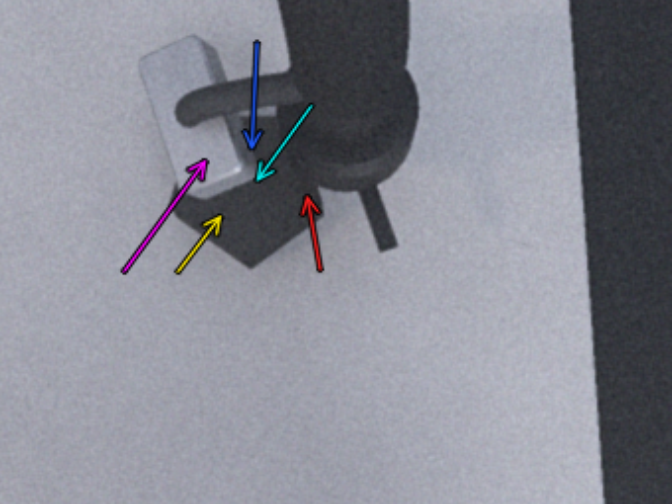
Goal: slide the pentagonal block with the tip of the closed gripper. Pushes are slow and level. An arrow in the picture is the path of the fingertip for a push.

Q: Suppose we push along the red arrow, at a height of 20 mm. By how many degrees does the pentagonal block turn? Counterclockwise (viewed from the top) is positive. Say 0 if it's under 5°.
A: 28
